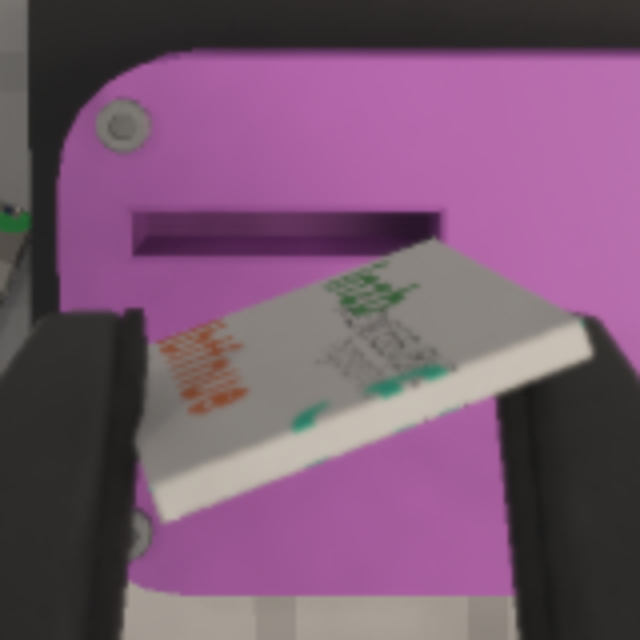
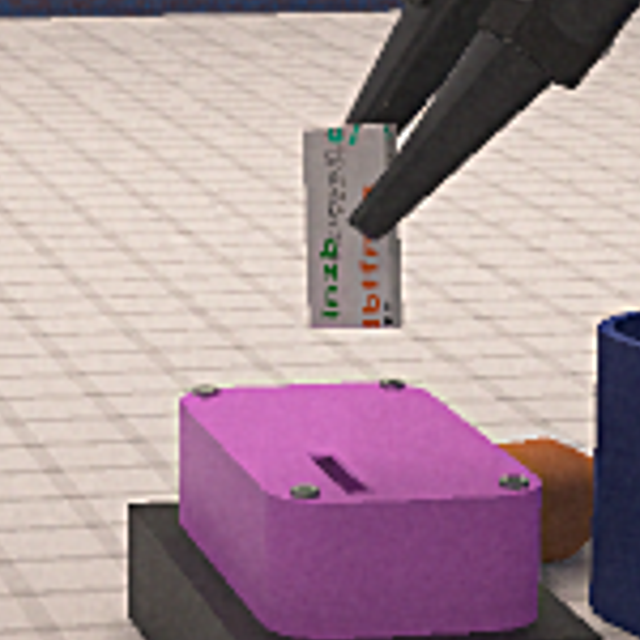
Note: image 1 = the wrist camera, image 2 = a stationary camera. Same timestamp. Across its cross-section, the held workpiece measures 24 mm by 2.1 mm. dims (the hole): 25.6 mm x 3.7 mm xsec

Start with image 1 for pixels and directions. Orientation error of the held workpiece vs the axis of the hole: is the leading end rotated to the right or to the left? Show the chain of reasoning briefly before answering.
Leading end at (278,311)
30 mm back along its center line: (368,411)
If it were straight, that would be at (265,417)
The difference has a component of 103.1 px to the right
At about 19.09 px/mm, that's 103.1 / 19.09 = 5.4 mm
Its back end leans asin(5.4 / 30) = 10° that way, so its leading end points to the left
So: left
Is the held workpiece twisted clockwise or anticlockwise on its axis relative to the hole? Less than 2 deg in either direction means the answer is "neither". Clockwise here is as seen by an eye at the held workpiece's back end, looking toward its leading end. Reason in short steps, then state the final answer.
Across its leading end, its midline runs from (114,372) to (437,251)
Matched to the hole, that would run from (104,317) to (446,305)
So it's rolled about 19° anticlockwise
So: anticlockwise
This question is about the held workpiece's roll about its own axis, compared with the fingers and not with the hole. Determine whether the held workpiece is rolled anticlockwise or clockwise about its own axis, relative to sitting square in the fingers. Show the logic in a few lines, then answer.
Across its leading end, its midline runs from (114,372) to (437,251)
Square in the fingers, that would run from (104,317) to (446,306)
So it's rolled about 19° anticlockwise
So: anticlockwise
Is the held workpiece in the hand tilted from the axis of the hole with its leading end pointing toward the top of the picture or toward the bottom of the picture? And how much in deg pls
0 deg
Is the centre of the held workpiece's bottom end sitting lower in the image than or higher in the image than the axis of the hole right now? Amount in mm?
2.0 mm lower
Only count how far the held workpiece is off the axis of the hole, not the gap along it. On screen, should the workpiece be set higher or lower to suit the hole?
higher
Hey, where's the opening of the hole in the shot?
(285,234)
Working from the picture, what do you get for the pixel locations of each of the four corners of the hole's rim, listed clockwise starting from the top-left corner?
(130,212), (440,212), (440,257), (131,257)
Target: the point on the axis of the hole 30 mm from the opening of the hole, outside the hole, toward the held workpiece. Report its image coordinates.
(276,298)
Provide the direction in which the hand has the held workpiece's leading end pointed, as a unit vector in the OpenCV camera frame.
[-0.18, -0.04, 0.98]
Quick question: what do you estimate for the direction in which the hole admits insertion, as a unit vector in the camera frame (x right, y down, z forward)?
[0.00, -0.05, 1.00]
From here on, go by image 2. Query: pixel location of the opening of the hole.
(340,473)
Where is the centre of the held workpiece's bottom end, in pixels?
(355,328)
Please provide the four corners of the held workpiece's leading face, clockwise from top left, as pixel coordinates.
(309,328), (320,327), (403,328), (391,328)
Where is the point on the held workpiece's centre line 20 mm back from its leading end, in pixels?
(350,202)
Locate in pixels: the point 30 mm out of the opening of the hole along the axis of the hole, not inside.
(343,289)
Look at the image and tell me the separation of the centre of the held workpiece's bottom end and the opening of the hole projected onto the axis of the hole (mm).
23.7
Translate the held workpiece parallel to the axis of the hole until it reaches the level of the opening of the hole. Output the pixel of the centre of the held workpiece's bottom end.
(352,472)
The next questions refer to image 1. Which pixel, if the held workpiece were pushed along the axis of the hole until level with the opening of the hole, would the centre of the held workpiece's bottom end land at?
(285,259)
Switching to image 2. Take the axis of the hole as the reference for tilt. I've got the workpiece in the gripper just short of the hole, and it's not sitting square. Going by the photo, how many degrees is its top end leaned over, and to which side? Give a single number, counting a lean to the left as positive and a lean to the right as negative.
3°
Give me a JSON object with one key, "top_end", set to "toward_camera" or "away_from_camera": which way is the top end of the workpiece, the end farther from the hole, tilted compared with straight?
{"top_end": "away_from_camera"}
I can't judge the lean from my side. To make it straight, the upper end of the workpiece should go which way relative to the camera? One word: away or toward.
toward
